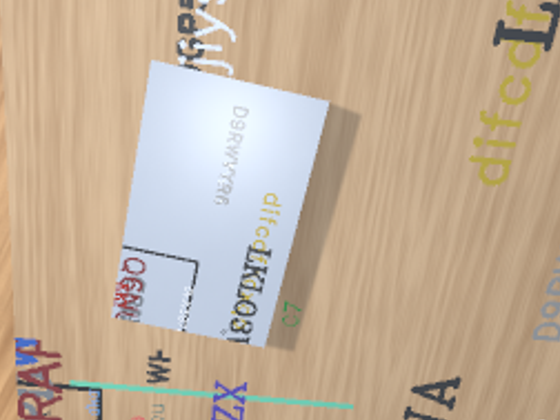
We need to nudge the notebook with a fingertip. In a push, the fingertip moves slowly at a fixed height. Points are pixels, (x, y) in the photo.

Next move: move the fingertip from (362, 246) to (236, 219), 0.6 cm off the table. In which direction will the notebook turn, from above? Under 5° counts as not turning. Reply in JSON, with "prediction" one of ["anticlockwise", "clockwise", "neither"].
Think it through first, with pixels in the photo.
In the photo, it goes mostly left.
The center of mass is at (213, 214).
The push's line passes through the center of mass.
Pushing left, through the center of mass, slides it with almost no turn.
Answer: {"prediction": "neither"}
